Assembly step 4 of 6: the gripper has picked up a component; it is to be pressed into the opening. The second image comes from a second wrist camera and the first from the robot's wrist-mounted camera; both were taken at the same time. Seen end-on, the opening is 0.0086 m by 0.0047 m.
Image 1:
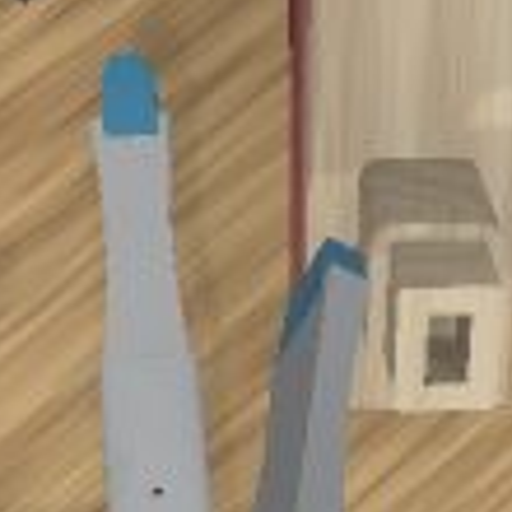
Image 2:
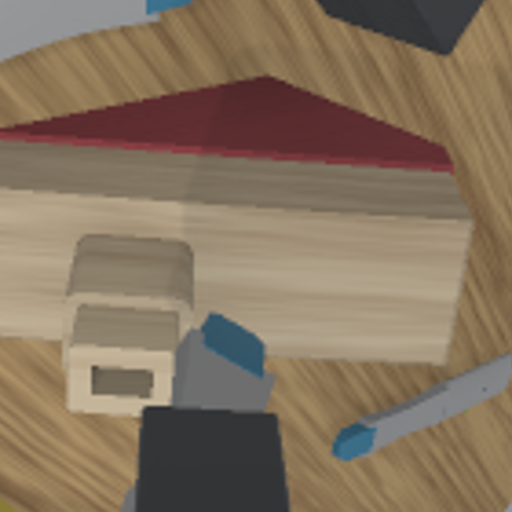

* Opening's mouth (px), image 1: (447, 350)
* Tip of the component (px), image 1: (329, 260)
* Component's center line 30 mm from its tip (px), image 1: (302, 454)
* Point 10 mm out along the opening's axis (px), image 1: (459, 398)
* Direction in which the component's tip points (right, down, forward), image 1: [0.12, -0.43, 0.90]
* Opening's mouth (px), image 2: (122, 382)
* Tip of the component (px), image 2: (231, 330)
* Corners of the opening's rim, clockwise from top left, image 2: (92, 366), (153, 370), (151, 398), (90, 394)
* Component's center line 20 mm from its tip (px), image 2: (218, 398)
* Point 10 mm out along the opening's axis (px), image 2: (118, 423)
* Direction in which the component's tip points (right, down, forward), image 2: [0.10, -0.21, 0.97]
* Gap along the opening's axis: 6 mm
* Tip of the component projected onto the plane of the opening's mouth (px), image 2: (229, 307)
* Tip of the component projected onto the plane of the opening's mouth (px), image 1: (326, 233)
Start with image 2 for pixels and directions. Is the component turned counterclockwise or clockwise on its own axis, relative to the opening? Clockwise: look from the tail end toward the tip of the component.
Clockwise
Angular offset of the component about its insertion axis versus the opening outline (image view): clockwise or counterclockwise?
clockwise
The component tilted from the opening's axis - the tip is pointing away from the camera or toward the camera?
Away
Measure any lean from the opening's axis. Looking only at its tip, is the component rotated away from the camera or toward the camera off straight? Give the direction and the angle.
Away from the camera, 7°
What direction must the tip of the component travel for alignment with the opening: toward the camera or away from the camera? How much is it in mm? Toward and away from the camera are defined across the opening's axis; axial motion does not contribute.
Away, 13 mm
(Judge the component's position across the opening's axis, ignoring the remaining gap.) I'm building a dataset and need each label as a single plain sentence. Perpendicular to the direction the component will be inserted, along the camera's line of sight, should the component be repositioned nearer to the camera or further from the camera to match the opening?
It should be repositioned further from the camera.
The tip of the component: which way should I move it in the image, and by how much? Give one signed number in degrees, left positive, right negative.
6°
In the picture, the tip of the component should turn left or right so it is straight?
left
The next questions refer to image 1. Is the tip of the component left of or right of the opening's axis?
Left
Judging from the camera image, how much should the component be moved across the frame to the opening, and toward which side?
10 mm toward the right
